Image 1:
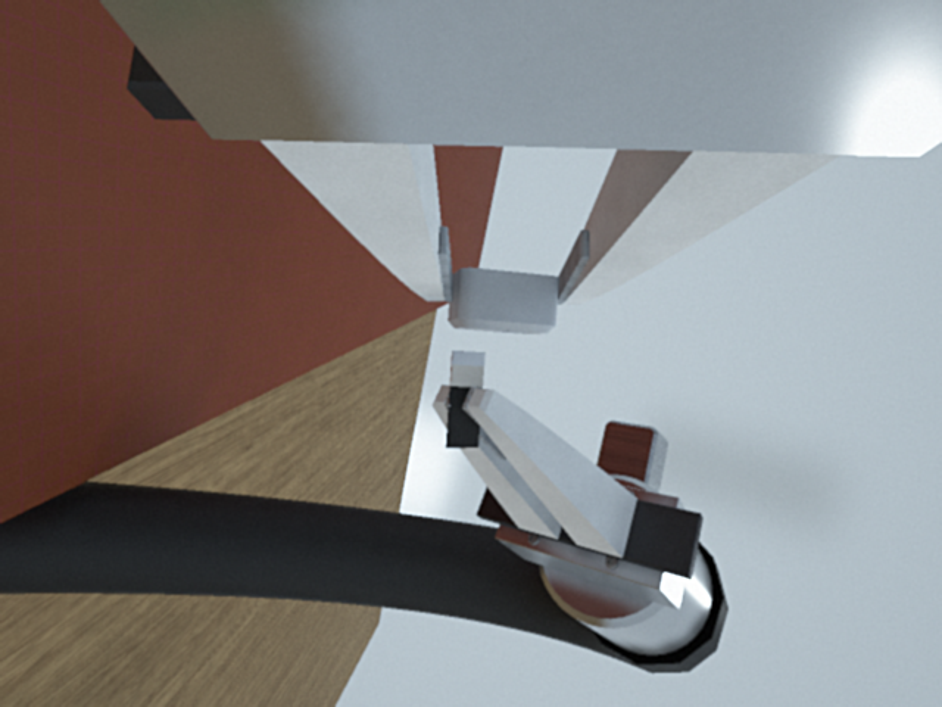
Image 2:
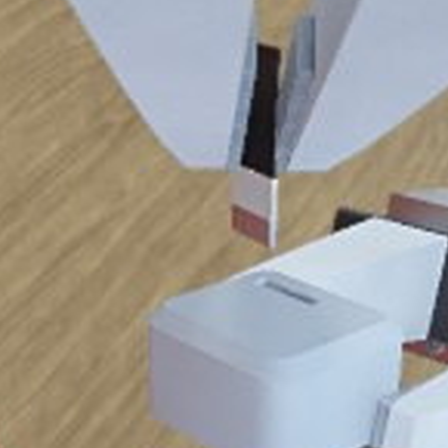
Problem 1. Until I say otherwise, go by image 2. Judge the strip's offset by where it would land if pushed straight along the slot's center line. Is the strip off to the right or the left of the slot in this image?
The left
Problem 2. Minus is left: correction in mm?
5 mm
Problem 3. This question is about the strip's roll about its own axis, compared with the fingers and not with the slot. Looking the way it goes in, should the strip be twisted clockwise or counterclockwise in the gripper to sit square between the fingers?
It should be twisted clockwise in the gripper.
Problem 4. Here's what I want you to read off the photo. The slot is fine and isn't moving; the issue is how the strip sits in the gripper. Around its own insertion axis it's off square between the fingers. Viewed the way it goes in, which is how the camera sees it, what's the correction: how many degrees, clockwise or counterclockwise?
31 degrees clockwise
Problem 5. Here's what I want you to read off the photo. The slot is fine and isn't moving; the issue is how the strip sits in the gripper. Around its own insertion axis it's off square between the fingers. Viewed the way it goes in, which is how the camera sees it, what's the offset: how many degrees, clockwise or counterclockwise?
31 degrees counterclockwise
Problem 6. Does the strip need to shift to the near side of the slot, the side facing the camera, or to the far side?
near
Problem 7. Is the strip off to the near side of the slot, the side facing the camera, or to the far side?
far
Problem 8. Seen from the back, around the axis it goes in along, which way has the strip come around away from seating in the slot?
Clockwise
